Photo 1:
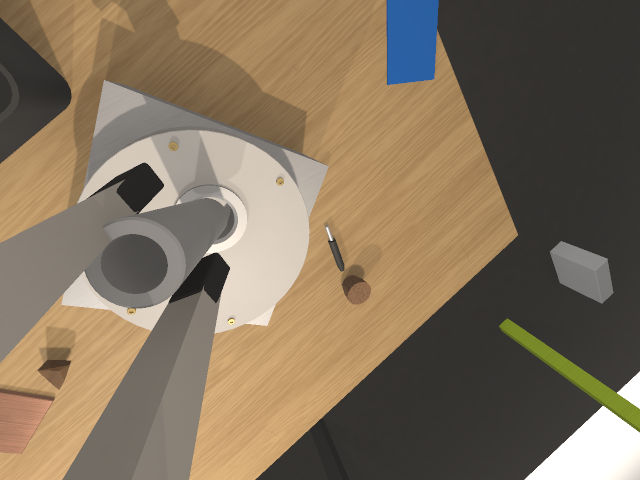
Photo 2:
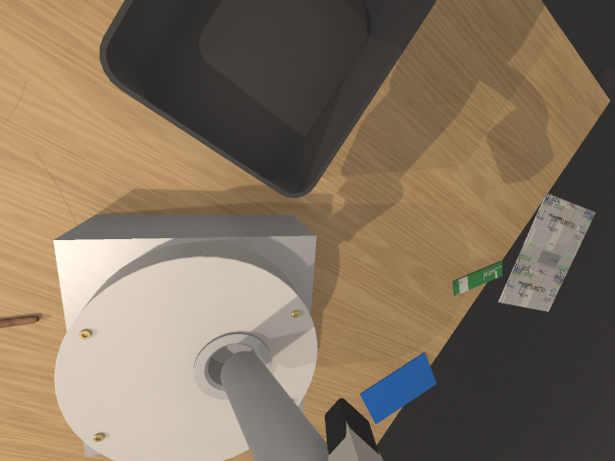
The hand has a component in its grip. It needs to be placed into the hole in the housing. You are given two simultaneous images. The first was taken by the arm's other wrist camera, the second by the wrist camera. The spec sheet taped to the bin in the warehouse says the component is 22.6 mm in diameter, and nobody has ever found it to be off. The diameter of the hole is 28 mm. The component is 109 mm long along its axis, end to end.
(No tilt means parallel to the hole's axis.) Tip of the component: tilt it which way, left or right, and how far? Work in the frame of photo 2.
10° to the right
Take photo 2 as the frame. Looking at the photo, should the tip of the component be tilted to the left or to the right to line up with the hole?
To the right.
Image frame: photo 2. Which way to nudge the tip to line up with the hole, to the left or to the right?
left
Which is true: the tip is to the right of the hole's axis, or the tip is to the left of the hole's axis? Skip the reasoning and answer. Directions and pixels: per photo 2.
right
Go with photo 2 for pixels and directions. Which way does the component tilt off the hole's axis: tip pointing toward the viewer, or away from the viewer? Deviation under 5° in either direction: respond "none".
away
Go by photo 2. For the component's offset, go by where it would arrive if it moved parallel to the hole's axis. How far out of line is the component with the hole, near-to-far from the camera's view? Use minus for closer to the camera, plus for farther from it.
-3.3 mm
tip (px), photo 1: (207, 218)
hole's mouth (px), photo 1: (211, 220)
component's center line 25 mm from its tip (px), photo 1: (199, 223)
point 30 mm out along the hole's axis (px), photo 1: (215, 239)
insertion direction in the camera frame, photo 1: [-0.36, -0.38, 0.85]
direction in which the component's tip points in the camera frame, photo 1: [-0.18, -0.17, 0.97]
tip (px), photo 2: (241, 371)
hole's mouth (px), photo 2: (233, 367)
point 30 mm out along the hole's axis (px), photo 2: (237, 409)
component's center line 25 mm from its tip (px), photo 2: (255, 394)
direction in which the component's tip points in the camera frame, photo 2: [-0.44, 0.00, 0.90]
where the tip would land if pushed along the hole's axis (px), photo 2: (240, 361)
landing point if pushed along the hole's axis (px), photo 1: (206, 213)
